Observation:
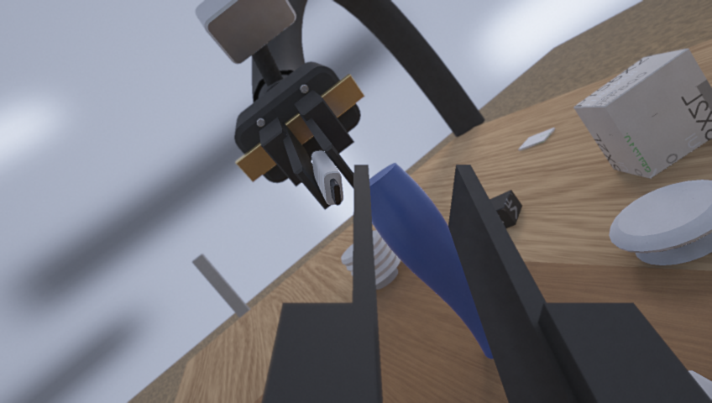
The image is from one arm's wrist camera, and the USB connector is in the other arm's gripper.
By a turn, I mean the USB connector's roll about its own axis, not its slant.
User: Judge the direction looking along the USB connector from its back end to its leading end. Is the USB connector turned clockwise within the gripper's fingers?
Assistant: no
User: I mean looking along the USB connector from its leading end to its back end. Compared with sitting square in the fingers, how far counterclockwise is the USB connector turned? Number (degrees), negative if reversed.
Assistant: -30
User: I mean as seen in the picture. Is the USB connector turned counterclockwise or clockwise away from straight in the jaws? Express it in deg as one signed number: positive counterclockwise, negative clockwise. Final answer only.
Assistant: -30
